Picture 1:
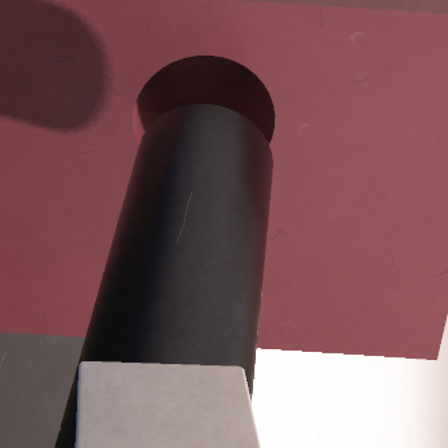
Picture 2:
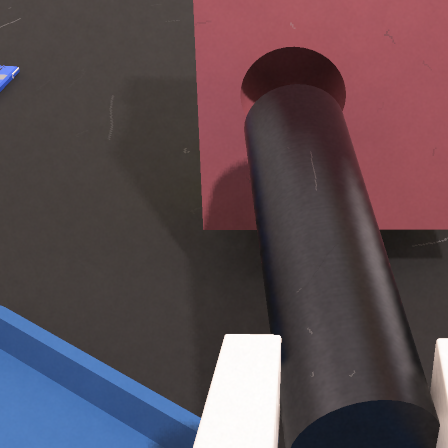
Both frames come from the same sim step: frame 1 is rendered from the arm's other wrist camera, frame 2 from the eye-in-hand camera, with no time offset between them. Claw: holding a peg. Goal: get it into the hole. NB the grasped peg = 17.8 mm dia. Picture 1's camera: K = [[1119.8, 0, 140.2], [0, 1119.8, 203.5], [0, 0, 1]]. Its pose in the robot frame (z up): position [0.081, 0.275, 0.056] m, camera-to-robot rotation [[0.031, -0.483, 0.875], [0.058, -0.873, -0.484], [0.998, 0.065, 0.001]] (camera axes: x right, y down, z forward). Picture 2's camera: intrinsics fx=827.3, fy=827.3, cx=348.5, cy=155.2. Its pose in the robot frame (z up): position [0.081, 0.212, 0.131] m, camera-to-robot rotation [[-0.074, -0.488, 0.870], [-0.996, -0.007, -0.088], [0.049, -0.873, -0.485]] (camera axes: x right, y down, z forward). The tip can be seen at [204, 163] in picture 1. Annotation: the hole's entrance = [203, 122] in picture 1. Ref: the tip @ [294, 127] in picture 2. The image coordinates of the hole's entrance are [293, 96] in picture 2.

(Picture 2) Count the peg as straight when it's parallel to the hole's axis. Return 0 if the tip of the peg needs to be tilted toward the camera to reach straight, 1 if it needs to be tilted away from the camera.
1
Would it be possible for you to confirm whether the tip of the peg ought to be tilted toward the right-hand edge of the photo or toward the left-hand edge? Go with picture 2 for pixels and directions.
It ought to be tilted toward the right-hand edge.
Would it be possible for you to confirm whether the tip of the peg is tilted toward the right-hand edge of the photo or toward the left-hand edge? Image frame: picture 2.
It is tilted toward the left-hand edge.
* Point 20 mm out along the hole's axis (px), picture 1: [206, 188]
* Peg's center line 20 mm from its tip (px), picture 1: [187, 255]
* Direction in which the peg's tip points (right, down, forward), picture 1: [0.14, -0.56, 0.81]
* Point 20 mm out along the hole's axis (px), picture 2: [295, 146]
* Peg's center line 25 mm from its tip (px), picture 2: [314, 217]
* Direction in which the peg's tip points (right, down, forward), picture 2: [-0.17, -0.58, 0.80]
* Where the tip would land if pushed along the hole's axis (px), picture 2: [293, 96]
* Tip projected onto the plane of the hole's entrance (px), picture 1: [203, 122]
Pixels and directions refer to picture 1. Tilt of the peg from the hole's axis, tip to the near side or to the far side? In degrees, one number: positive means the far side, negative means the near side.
-5
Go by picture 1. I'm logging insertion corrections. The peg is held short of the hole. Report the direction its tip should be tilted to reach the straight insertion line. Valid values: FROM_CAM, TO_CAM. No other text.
FROM_CAM
